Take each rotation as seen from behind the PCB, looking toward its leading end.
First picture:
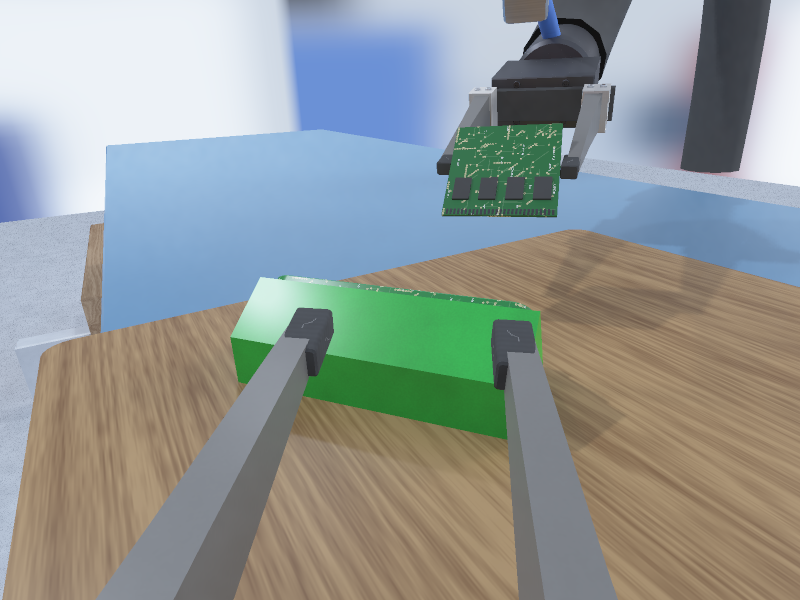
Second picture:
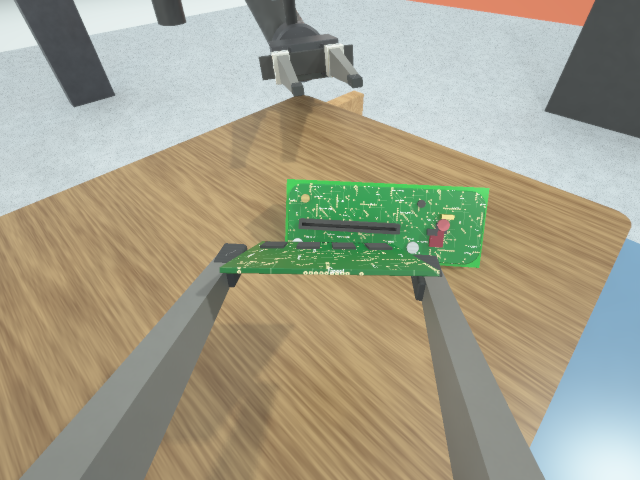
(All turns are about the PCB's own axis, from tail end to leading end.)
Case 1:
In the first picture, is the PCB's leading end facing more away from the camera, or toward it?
Toward
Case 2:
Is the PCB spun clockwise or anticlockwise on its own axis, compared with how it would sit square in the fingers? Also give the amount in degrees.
Anticlockwise, 2 degrees
